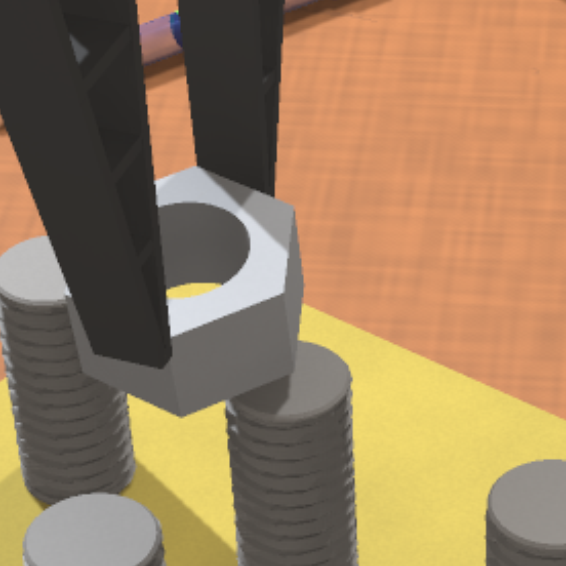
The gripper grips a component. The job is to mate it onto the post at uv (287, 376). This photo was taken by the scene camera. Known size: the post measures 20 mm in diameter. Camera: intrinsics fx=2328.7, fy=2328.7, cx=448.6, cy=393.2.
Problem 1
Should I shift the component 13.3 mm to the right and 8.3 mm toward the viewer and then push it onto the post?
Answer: No. Swing the component's rear end 3° to the right and 8° away from the viewer, pivoting on its bottom. Then make that move, and guide it straight on.

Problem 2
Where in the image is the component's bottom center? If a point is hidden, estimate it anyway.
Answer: [195, 329]

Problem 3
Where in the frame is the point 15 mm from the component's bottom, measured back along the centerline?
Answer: [182, 259]

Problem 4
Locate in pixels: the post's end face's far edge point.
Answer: [283, 340]

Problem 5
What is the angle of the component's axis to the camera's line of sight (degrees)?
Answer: 45°

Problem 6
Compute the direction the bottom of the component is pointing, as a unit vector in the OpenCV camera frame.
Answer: [0.05, 0.68, 0.73]

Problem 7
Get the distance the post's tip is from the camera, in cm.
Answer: 35.4 cm

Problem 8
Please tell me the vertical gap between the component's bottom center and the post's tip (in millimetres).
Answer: 3.9 mm

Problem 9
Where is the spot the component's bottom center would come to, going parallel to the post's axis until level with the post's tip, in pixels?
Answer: [197, 349]
